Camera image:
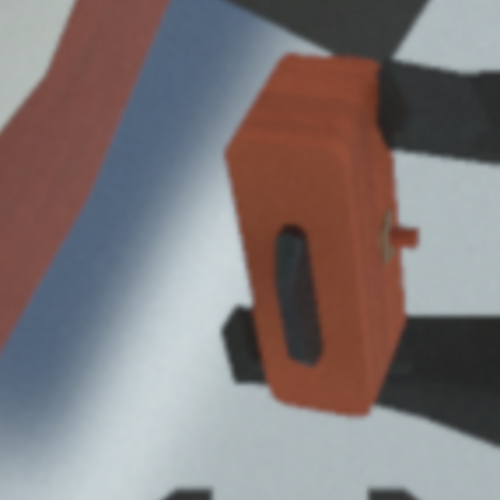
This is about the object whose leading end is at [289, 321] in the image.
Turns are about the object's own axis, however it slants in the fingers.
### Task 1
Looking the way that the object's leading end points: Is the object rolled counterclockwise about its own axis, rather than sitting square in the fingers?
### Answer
No
